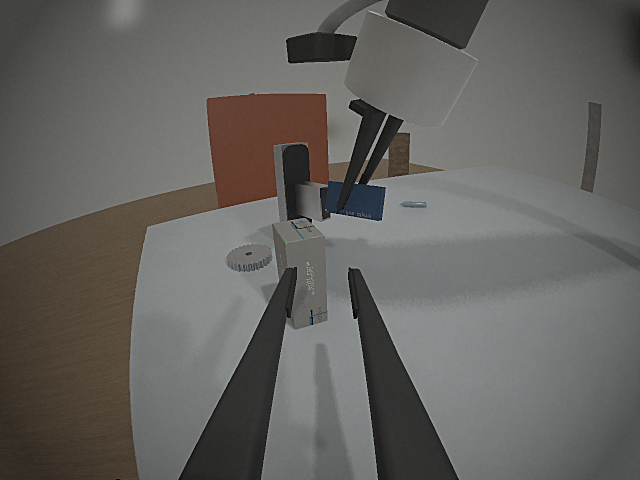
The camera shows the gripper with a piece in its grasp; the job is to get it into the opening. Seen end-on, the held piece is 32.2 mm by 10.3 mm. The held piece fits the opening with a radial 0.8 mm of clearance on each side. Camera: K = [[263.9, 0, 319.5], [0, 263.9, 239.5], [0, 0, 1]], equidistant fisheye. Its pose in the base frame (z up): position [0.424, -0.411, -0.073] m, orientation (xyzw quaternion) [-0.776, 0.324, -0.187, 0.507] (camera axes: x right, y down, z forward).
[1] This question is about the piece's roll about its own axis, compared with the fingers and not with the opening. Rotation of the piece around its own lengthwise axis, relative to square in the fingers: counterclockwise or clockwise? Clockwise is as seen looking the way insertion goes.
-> Clockwise
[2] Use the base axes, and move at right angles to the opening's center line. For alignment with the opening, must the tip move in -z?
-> Yes
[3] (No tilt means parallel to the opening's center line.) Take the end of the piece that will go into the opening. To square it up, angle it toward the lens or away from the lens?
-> Away from the lens
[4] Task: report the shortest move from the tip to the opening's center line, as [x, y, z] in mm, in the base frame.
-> [1.3, 0.0, -9.5]
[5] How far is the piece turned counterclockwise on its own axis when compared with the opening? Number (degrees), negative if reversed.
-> -15
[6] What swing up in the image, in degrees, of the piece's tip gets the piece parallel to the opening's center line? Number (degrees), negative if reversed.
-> 5
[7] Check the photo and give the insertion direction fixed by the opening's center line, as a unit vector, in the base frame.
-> [0.00, 1.00, 0.00]
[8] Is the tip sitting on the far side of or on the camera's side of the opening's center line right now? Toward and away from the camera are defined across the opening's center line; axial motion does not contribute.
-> Camera's side
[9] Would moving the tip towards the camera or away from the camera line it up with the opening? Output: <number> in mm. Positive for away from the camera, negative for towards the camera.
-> 4.8
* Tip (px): (329, 196)
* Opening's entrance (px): (325, 203)
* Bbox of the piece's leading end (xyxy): [325, 180, 333, 211]
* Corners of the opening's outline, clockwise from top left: (321, 189), (329, 187), (330, 217), (322, 220)
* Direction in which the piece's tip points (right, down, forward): [-0.85, -0.19, 0.49]
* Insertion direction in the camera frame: [-0.69, -0.28, 0.67]
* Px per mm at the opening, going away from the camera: 0.6
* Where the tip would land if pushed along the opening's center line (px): (324, 195)
